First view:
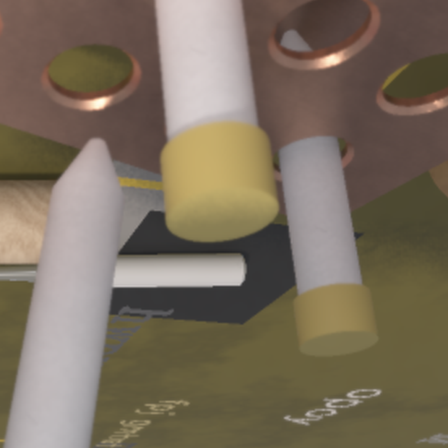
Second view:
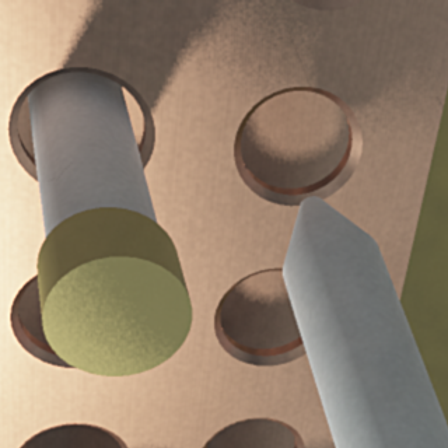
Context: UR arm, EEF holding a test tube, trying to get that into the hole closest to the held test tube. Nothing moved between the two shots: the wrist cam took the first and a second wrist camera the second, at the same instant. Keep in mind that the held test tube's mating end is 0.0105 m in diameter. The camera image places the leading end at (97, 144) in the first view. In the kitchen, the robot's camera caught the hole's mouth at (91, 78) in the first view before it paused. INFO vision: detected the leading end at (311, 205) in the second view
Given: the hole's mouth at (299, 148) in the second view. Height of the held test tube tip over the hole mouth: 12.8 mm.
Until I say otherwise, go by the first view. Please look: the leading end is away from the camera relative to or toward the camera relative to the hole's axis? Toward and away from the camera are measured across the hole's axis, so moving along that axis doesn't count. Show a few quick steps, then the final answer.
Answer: The first view: leading end at (97, 144), hole at (91, 78)
The second view: leading end at (311, 205), hole at (299, 148)
Let g be the gap along the axis, d the offset away from the first view's camera, and s the offset to the right in the first view
s ≈ 0.4 mm
In the first view it looks 9.2 mm out along the axis: 0.79 g + 0.62 d = 9.2
In the second view it looks -1.5 mm across the axis (right is positive): 1.0 d - 0.08 s = -1.5
Solving: g = 12.8 mm, d = -1.5 mm
=> toward
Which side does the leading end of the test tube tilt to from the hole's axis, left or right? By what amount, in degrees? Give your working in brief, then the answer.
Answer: Leading end at (97, 144)
30 mm back along its center line: (66, 325)
If it were straight, that would be at (107, 334)
The difference has a component of 39.8 px left
At about 7.45 px/mm, that's 39.8 / 7.45 = 5.3 mm
Its back end leans asin(5.3 / 30) = 10° that way, so its leading end points right
=> right, 10°
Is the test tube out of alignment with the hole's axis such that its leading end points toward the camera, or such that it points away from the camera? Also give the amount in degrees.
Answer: away, 5°
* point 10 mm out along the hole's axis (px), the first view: (93, 133)
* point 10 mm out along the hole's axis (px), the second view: (318, 189)
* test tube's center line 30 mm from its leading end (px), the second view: (383, 413)
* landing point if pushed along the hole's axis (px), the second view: (286, 151)
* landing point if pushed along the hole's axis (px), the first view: (93, 72)
